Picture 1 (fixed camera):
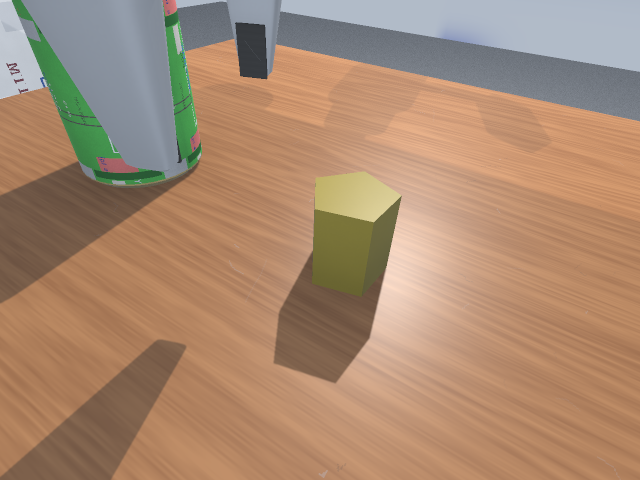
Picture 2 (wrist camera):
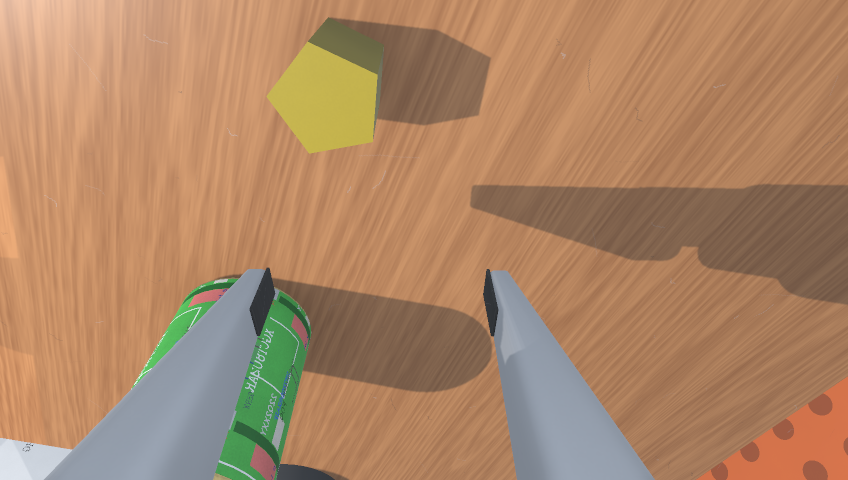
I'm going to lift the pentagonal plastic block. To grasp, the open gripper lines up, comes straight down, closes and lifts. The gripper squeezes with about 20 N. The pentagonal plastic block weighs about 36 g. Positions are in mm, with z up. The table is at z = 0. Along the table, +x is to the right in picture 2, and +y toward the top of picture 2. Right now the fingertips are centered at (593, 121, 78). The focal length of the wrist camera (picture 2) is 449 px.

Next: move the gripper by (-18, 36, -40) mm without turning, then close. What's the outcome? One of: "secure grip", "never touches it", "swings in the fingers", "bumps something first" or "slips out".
secure grip

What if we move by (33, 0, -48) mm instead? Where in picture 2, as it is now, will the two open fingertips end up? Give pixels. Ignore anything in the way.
(381, 203) and (547, 205)

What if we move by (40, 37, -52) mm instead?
(394, 114) and (577, 117)
